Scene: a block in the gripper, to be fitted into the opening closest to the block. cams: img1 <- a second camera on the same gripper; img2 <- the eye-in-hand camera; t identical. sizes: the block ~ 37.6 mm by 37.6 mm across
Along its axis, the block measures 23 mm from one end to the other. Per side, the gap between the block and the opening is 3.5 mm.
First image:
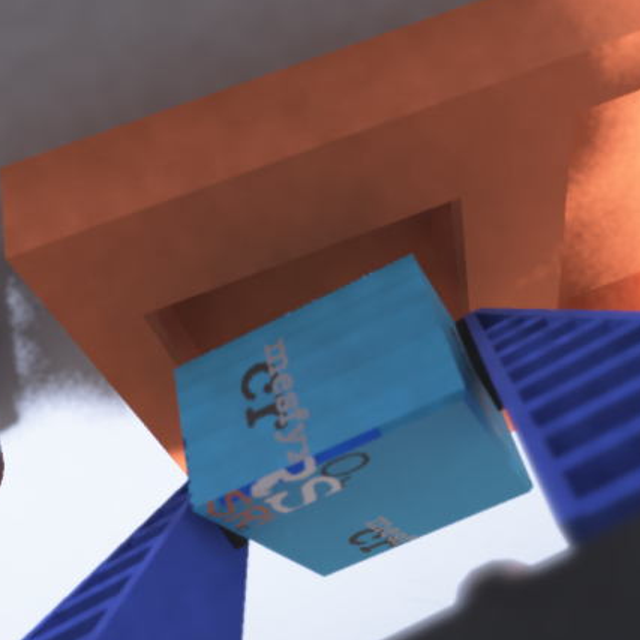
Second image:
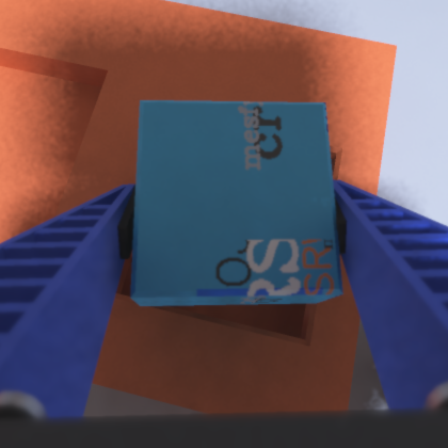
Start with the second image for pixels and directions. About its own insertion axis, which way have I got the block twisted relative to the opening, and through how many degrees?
Counterclockwise, through 14 degrees.
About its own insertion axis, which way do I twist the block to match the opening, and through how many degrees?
Clockwise, through 14 degrees.
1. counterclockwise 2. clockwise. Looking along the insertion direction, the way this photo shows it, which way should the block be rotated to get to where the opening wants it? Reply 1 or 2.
2
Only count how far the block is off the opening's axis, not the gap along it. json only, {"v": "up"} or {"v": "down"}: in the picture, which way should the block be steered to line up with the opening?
{"v": "up"}
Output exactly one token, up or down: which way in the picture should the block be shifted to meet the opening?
up
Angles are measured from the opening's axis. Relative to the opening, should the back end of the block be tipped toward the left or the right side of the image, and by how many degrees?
Toward the left side, 5 degrees
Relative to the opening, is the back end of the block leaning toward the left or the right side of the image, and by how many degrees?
Toward the right side, 5 degrees
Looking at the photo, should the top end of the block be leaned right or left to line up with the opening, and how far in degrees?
Left, 5°
